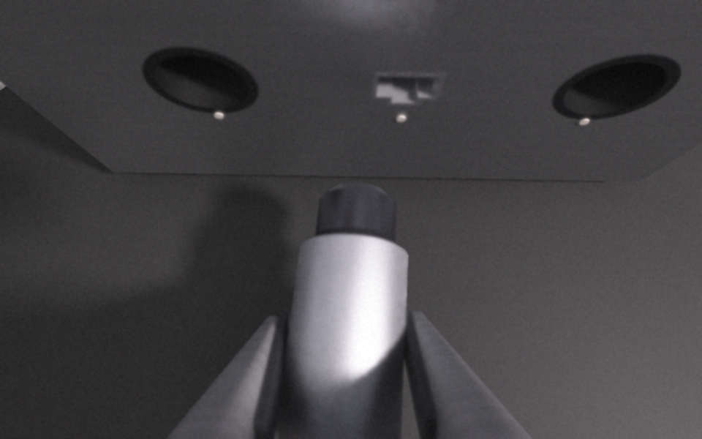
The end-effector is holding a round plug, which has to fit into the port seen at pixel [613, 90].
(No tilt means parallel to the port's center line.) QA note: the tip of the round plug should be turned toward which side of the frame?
Left

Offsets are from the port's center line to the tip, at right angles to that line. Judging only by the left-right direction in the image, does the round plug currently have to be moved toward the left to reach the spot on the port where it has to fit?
No

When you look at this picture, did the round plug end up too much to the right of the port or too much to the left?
left

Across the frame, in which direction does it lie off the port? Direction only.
left

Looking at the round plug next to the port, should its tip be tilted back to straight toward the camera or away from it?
Its tip should be tilted back toward the camera.

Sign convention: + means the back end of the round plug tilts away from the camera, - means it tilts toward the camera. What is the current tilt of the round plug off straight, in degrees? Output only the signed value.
-6

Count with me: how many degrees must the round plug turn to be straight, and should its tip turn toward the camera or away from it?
6 degrees, toward the camera.

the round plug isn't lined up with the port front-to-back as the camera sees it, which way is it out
back, away from the camera
